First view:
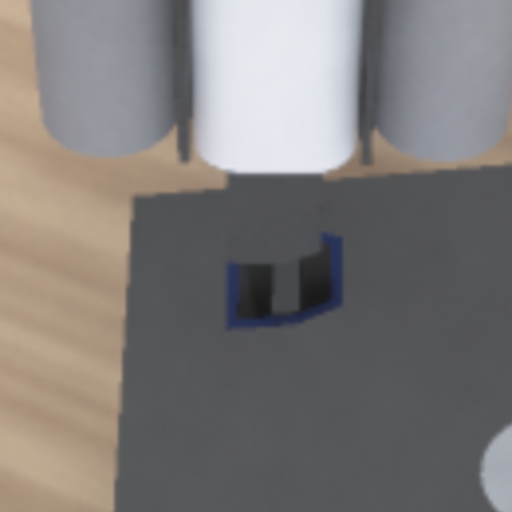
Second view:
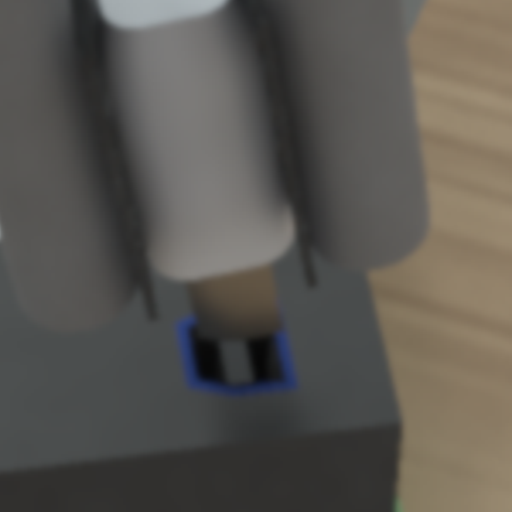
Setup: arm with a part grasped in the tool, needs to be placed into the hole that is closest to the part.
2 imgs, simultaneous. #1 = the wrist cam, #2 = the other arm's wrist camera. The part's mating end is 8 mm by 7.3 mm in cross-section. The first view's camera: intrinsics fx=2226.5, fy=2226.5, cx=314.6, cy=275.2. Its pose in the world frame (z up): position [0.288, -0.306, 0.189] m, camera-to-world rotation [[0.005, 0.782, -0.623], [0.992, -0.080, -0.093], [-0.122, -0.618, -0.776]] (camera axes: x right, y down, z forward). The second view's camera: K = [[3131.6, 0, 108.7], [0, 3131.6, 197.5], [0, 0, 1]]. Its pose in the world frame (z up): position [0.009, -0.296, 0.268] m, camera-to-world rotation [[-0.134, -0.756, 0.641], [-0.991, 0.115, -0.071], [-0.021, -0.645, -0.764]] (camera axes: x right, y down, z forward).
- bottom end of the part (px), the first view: x=274, y=227
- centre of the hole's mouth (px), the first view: x=284, y=275
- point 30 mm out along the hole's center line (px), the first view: x=228, y=15
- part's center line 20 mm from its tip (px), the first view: x=276, y=44
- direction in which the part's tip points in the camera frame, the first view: [-0.02, 0.65, 0.76]
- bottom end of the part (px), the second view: x=235, y=304
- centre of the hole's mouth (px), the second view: x=234, y=348
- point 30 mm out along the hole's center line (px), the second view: x=238, y=123
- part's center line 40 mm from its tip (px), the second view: x=169, y=6
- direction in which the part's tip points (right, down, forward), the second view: [0.16, 0.60, 0.79]
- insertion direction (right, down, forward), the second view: [0.02, 0.64, 0.76]
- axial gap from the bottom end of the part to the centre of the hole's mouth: 6.3 mm
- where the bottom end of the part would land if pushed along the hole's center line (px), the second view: x=234, y=348
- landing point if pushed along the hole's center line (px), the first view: x=284, y=275
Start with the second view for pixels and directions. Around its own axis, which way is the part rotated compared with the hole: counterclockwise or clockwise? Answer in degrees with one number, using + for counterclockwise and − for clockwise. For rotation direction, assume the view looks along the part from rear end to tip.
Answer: 0
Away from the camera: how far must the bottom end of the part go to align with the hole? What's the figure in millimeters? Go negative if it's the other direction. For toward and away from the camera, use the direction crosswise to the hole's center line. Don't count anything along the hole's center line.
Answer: 0.0
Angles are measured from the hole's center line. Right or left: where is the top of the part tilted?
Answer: left
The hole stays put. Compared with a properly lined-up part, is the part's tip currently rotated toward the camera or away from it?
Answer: The tip is rotated 3° away from the camera.
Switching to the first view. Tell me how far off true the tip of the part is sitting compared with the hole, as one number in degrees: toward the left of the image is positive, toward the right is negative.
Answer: 8°
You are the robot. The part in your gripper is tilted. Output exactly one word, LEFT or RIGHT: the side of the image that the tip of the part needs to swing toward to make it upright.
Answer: RIGHT
